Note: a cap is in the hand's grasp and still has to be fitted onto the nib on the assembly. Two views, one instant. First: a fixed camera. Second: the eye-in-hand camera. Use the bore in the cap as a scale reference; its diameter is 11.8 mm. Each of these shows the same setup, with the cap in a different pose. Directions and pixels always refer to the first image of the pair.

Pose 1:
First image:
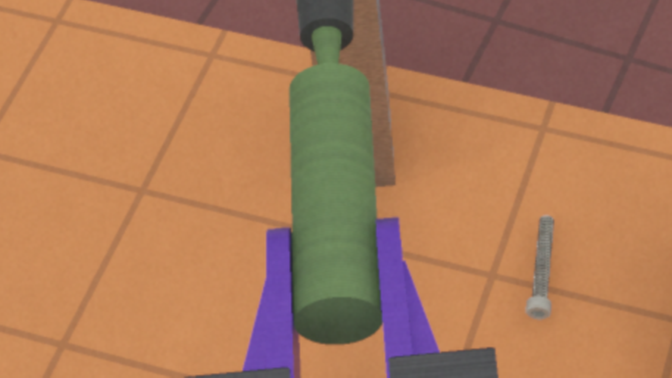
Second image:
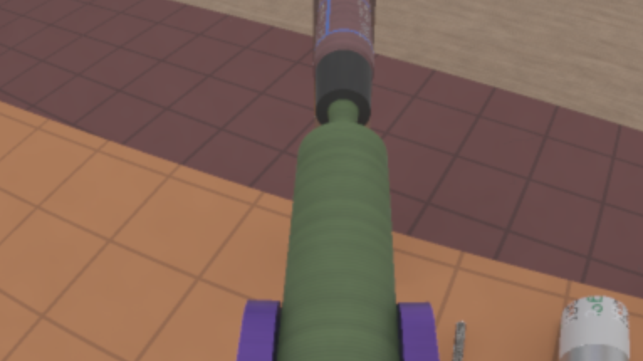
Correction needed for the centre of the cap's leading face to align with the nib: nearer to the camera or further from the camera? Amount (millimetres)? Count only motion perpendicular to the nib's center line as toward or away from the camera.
0.0 mm
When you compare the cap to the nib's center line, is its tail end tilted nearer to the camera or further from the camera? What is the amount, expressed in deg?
0°

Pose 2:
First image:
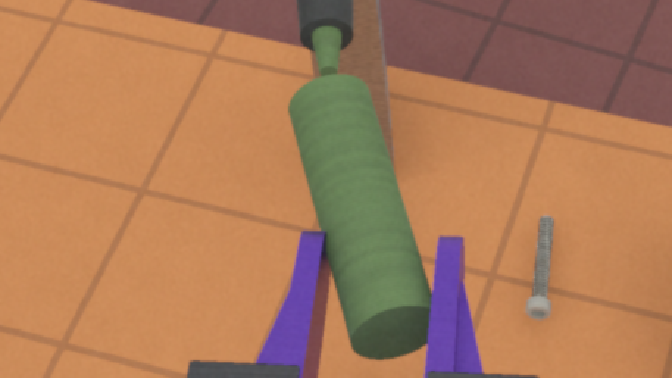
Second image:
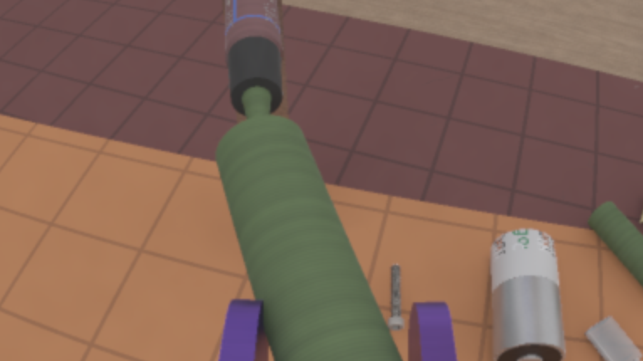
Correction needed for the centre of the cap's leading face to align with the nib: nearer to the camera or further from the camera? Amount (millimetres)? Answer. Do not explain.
further, 6.4 mm
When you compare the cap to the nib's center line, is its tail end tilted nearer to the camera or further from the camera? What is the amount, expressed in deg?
nearer, 1°

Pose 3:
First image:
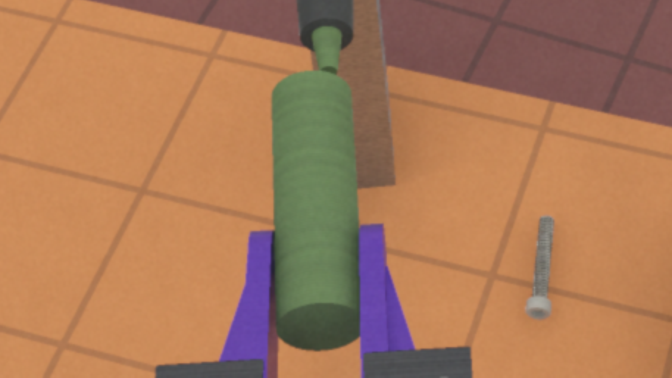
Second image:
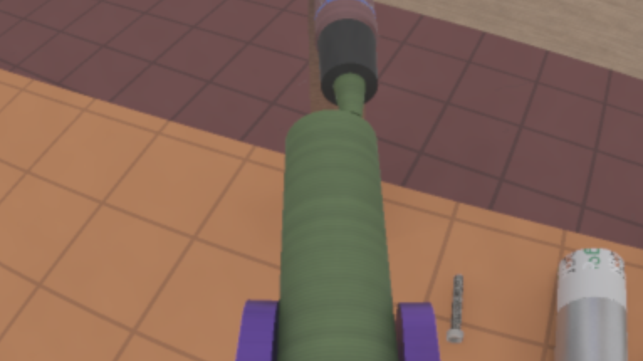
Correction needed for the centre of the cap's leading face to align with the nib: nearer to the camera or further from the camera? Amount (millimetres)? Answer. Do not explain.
nearer, 1.9 mm
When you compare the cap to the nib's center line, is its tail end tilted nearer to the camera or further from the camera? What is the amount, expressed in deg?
0°

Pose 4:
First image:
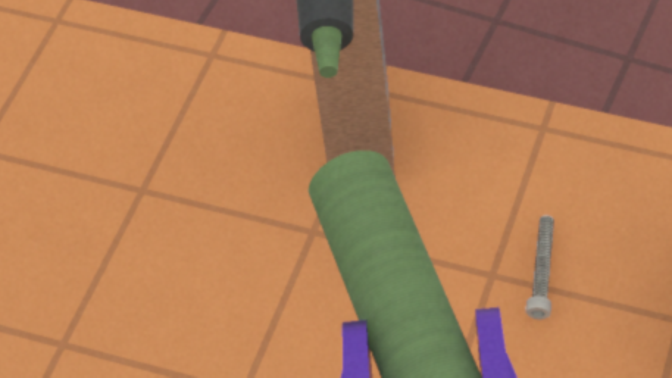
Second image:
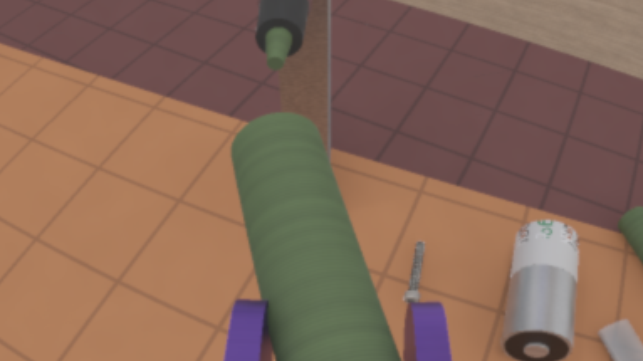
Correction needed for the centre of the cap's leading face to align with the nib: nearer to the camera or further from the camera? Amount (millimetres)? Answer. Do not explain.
further, 4.0 mm
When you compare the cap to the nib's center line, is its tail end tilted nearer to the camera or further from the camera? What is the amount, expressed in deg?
0°

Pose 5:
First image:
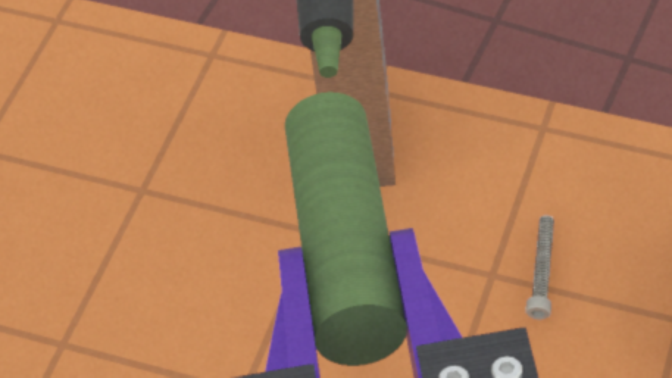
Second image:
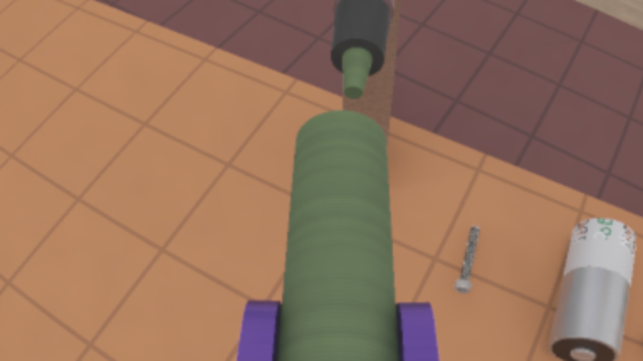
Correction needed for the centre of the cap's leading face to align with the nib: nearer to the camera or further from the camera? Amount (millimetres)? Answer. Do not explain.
further, 1.3 mm
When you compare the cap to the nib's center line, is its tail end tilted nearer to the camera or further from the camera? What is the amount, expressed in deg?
nearer, 8°
